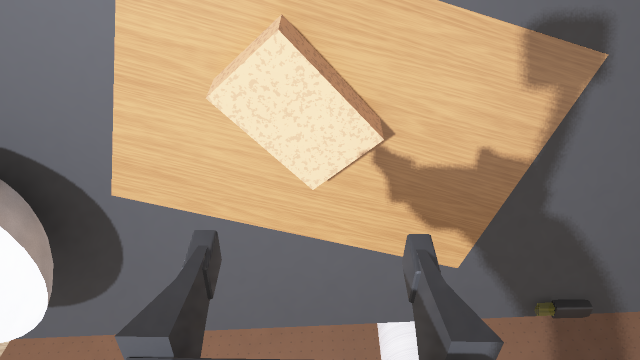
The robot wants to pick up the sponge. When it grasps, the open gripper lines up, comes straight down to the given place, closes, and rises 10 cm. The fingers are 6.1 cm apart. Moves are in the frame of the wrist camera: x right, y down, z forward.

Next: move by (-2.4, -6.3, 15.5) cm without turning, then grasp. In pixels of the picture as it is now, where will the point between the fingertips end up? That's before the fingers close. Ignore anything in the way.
(280, 119)

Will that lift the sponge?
No.
